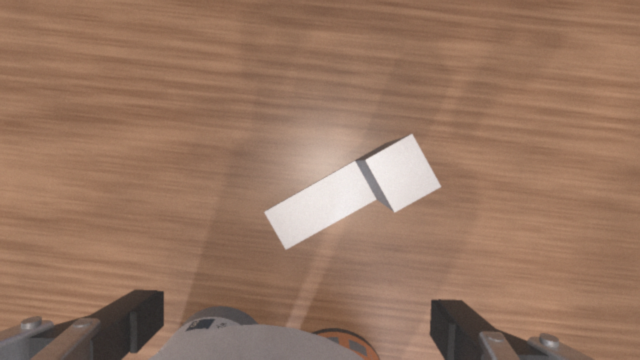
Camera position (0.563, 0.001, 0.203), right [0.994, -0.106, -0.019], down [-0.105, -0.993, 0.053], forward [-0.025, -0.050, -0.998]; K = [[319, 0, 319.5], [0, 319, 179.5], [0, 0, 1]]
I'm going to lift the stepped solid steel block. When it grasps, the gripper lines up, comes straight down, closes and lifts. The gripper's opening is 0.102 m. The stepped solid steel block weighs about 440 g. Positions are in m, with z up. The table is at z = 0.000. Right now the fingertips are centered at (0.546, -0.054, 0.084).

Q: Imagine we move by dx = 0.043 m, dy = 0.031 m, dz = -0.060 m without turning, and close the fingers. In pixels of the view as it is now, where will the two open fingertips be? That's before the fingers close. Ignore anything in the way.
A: (285, 199) and (467, 204)

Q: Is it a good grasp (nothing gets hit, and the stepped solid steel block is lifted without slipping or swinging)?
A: No

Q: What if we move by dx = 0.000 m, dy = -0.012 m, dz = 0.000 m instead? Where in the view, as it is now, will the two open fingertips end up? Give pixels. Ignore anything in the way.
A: (168, 338) and (432, 347)

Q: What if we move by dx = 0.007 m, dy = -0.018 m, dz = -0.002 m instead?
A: (189, 348) and (448, 358)

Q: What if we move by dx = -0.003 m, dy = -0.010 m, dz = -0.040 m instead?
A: (201, 293) and (400, 299)

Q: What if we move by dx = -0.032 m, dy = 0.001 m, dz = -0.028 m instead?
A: (127, 285) and (342, 292)
